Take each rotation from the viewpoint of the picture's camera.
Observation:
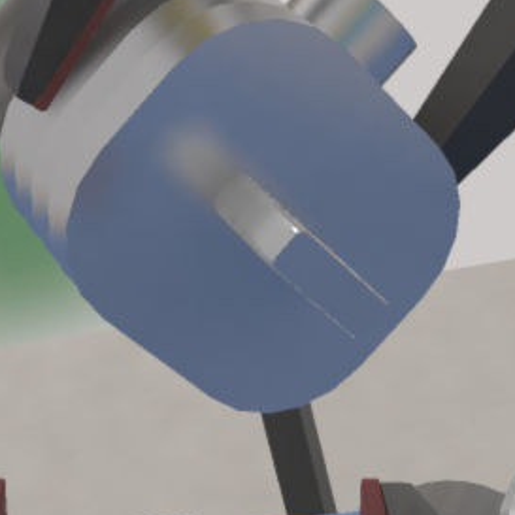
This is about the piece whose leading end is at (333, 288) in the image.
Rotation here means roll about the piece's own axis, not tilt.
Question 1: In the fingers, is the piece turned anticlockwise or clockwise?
Clockwise
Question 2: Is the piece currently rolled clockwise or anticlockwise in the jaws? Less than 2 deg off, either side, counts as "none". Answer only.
Clockwise
